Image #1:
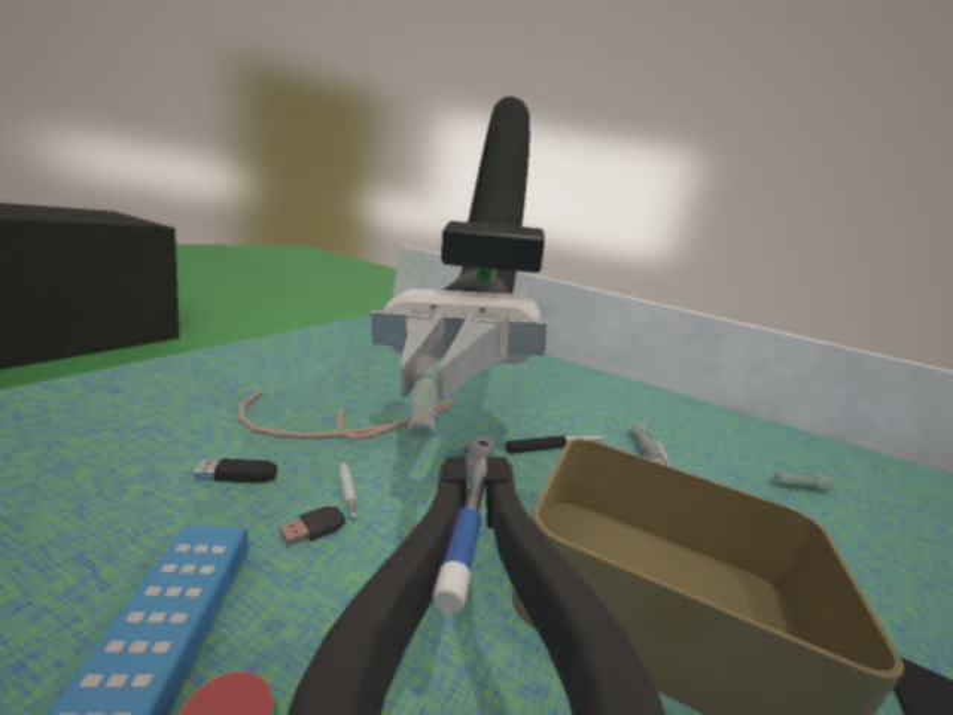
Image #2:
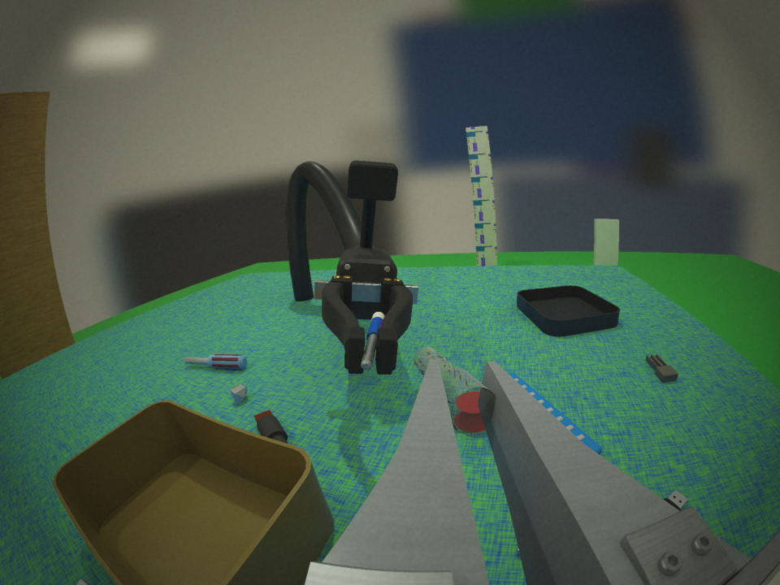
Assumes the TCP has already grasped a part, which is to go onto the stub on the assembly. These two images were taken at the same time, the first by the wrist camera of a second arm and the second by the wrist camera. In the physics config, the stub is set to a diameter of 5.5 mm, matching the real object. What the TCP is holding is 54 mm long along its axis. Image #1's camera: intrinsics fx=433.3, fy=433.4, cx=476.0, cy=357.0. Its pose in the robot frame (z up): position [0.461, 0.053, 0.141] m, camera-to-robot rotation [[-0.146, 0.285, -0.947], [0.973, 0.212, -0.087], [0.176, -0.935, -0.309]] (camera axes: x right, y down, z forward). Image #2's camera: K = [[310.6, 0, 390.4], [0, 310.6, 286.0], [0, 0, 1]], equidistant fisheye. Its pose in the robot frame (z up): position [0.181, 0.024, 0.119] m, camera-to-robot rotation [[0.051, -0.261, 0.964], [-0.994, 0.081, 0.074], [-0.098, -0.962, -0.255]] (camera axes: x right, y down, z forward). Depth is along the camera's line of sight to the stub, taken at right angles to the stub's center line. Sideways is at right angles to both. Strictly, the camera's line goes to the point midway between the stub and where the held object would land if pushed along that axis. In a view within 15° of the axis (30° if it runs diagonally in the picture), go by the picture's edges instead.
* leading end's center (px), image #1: (420, 433)
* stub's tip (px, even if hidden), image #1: (483, 463)
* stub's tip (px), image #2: (366, 366)
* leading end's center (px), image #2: (425, 358)
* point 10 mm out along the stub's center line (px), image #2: (363, 377)
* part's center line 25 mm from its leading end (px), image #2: (443, 377)
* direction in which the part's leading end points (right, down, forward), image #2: [-0.16, -0.07, 0.99]
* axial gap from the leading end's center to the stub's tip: 0.39 cm
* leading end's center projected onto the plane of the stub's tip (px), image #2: (425, 354)
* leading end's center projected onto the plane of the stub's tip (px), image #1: (418, 438)
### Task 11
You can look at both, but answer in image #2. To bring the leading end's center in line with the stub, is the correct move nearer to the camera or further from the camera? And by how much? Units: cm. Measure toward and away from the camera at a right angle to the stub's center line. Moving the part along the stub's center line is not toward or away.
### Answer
0.88 cm further
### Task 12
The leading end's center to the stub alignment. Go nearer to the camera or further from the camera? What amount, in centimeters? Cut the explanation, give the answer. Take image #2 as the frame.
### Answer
0.88 cm further
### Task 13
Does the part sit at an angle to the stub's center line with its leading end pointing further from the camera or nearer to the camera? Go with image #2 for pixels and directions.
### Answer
further
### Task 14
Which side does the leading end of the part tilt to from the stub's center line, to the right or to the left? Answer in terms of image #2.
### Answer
left
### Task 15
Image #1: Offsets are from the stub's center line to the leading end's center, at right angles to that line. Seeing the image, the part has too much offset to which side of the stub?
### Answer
The left
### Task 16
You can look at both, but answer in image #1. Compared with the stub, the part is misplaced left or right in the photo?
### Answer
Left
